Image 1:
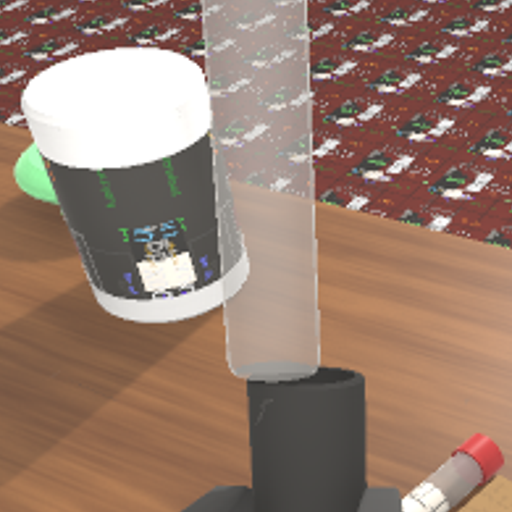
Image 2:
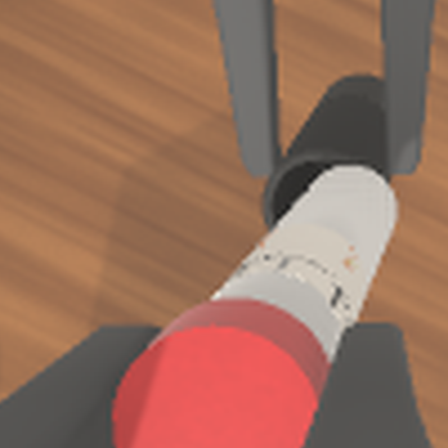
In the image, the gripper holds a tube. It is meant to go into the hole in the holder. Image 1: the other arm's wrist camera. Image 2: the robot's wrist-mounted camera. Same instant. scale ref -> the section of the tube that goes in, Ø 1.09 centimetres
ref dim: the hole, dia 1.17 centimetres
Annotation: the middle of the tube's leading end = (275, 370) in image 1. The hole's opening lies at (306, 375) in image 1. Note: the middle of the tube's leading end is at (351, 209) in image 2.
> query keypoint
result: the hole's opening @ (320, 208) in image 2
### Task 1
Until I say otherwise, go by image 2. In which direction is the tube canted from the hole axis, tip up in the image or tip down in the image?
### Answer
Down
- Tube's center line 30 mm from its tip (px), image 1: (260, 104)
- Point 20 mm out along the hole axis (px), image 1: (300, 204)
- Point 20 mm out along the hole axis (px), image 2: (301, 249)
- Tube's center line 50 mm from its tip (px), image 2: (300, 291)
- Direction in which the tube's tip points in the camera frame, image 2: [-0.05, -0.21, 0.98]
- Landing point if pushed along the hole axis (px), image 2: (352, 208)
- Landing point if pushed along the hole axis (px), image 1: (275, 375)
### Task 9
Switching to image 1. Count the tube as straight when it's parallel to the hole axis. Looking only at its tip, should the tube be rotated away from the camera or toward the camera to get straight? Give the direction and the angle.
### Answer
Toward the camera, 4°
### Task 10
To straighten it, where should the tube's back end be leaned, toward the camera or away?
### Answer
It should be leaned away from the camera.
